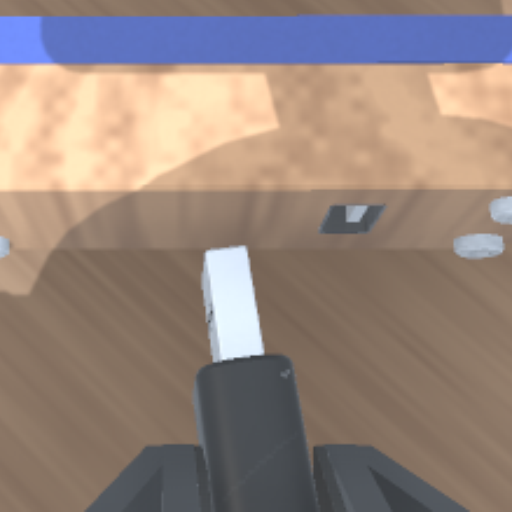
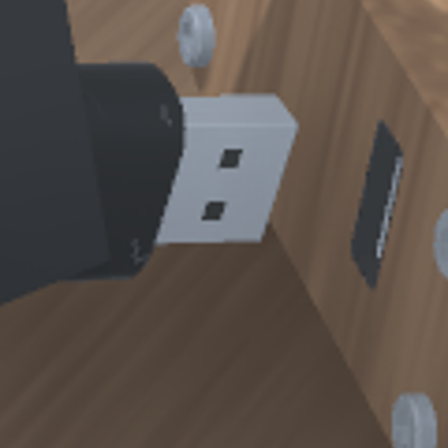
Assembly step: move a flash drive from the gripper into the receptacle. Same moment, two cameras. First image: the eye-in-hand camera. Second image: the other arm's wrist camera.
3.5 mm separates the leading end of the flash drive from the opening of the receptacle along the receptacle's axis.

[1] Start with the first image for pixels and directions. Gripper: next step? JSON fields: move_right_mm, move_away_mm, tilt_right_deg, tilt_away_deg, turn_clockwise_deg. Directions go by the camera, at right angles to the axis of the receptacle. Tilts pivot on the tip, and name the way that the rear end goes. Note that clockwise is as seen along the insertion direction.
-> {"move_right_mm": 14.2, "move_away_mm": -4.4, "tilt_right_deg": -8, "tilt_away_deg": 4, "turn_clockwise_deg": -1}
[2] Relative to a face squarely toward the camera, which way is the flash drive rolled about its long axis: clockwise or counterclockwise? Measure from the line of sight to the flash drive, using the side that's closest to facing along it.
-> clockwise
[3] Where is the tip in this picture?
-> (222, 263)
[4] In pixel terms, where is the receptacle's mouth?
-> (350, 219)
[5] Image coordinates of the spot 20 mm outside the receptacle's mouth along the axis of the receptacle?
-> (364, 418)
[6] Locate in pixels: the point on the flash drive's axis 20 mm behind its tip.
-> (252, 455)
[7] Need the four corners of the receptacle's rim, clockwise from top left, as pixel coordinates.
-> (333, 205), (384, 205), (366, 232), (319, 232)
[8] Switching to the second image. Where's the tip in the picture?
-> (270, 168)
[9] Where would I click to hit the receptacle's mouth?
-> (377, 204)
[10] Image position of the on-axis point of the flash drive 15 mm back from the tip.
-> (112, 171)
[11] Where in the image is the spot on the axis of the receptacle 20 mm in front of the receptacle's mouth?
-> (142, 210)
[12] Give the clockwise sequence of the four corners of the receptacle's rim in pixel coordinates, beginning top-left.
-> (380, 120), (403, 157), (373, 289), (351, 251)
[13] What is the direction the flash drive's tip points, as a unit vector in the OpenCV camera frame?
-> [0.91, 0.03, 0.41]
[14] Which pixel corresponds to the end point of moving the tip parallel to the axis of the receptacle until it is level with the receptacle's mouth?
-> (309, 167)
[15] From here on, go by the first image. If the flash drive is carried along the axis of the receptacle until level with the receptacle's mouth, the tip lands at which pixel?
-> (222, 231)
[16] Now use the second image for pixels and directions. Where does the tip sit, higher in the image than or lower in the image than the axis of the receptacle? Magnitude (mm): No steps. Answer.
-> higher, 3 mm
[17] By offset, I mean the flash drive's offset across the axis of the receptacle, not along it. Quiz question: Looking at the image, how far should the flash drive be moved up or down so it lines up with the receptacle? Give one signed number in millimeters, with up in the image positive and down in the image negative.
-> -3 mm
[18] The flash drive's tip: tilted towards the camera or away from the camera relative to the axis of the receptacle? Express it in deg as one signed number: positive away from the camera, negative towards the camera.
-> 9
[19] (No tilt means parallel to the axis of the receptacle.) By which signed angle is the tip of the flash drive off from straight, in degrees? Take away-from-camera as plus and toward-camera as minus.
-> +9°
